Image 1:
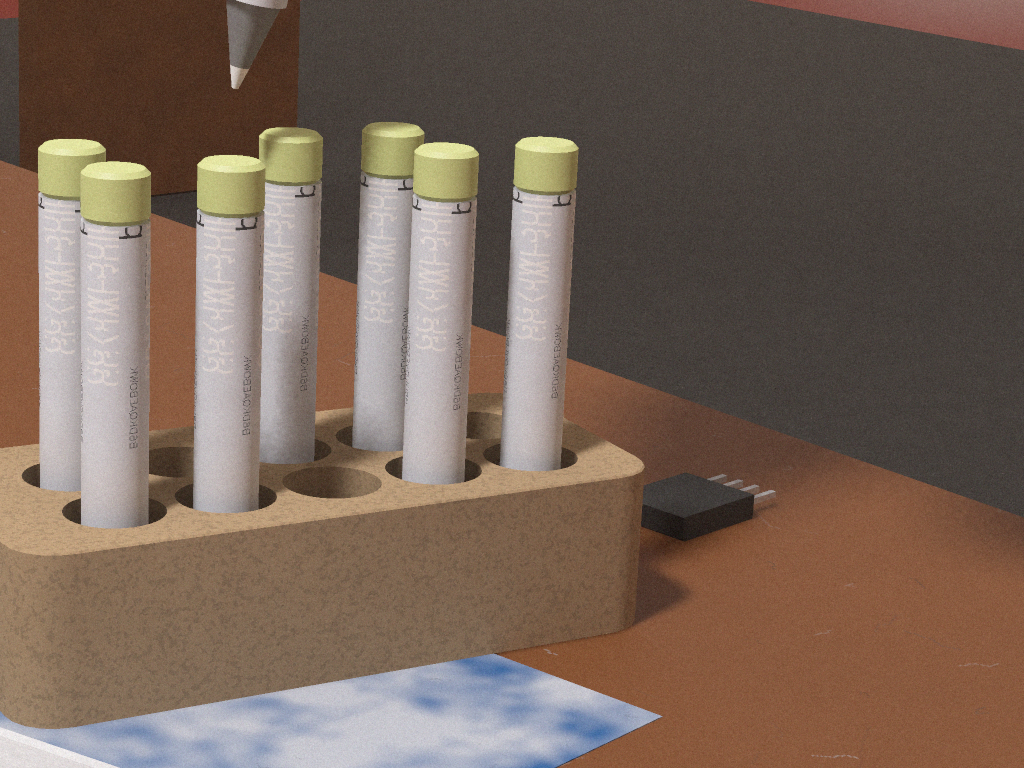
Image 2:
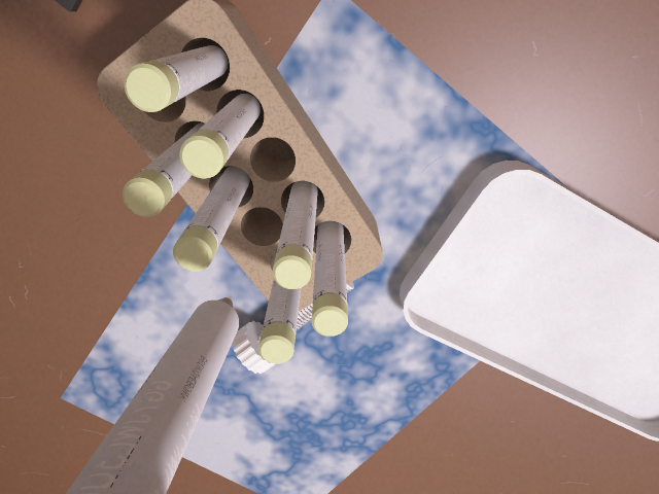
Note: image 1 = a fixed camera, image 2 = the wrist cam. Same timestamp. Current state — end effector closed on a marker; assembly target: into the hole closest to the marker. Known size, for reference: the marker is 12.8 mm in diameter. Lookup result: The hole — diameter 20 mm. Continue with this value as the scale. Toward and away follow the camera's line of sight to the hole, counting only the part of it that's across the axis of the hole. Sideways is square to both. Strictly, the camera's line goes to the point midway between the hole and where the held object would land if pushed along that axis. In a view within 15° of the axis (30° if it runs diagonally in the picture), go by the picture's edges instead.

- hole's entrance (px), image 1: (180, 461)
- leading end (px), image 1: (235, 88)
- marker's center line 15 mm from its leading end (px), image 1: (251, 13)
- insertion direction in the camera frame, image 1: [-0.05, 0.96, 0.28]
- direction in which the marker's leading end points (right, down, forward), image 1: [-0.24, 0.93, 0.28]
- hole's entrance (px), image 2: (262, 227)
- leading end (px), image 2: (229, 298)
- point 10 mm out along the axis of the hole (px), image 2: (259, 236)
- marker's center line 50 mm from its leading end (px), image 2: (180, 385)
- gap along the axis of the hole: 77.5 mm
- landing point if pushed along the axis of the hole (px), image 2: (262, 207)
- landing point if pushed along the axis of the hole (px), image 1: (228, 465)

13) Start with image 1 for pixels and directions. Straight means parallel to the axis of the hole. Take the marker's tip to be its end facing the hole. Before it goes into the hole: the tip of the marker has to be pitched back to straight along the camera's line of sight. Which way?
Toward the lens

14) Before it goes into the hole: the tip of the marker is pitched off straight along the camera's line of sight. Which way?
Away from the lens

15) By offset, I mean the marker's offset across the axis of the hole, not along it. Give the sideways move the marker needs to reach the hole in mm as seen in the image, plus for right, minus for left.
-9.7 mm

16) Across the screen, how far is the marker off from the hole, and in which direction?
9.7 mm to the right

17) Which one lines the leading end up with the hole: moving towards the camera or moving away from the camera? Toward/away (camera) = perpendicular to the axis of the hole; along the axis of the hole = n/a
away

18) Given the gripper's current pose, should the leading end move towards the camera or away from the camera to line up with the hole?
away

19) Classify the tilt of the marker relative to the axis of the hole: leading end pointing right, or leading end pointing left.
left

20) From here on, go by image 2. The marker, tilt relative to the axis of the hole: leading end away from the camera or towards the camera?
away

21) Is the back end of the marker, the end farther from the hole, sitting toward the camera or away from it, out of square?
Toward the camera

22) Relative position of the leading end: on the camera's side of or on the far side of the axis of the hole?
camera's side
